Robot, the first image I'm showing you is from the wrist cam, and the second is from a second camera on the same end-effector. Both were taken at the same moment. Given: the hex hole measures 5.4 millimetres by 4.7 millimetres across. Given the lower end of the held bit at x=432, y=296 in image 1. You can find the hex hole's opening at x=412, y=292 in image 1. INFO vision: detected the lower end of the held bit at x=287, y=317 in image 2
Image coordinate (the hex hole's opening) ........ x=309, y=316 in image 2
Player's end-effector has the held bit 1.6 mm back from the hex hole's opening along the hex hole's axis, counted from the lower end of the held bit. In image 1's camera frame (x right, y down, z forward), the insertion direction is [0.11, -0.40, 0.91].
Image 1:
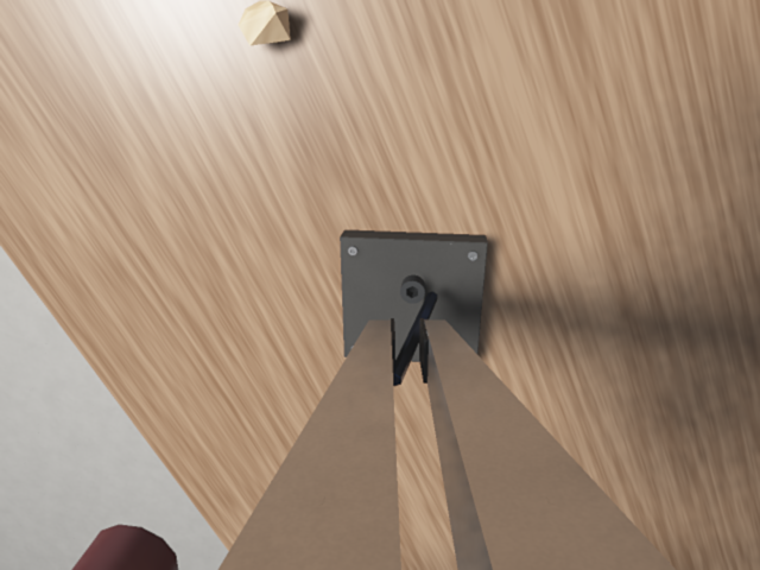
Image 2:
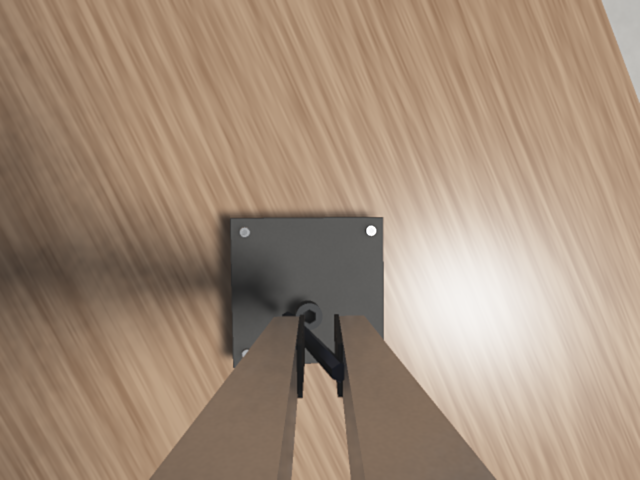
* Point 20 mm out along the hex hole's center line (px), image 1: x=408, y=314
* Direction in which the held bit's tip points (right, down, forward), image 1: [0.26, -0.39, 0.88]
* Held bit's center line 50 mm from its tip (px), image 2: x=325, y=357
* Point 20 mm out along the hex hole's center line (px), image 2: x=315, y=329
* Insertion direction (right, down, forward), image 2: [-0.14, -0.04, 0.99]
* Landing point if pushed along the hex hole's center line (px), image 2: x=287, y=316
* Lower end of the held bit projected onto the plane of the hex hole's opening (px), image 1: x=432, y=294

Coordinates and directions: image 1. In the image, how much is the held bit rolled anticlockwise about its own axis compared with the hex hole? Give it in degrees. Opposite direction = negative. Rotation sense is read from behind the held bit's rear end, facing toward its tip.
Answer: 0

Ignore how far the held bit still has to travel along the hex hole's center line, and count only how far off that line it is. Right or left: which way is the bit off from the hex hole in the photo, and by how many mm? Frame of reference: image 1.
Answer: Right, 8.4 mm

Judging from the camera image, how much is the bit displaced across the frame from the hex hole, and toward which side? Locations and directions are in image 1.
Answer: 8.4 mm toward the right
